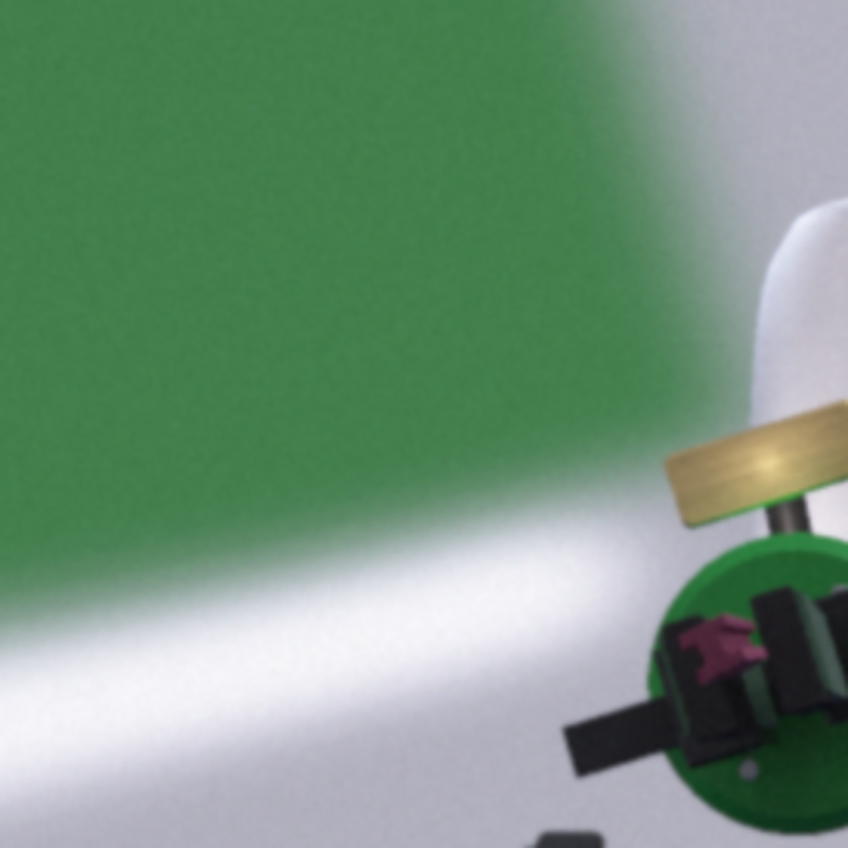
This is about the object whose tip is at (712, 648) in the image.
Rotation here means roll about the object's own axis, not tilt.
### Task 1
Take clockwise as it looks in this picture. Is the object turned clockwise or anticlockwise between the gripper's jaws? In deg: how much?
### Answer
11 deg anticlockwise

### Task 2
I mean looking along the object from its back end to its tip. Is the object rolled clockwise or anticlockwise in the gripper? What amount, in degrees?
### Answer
11 deg clockwise

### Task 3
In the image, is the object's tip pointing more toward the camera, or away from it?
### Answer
Toward

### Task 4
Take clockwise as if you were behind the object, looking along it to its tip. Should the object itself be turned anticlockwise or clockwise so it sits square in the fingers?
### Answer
Anticlockwise
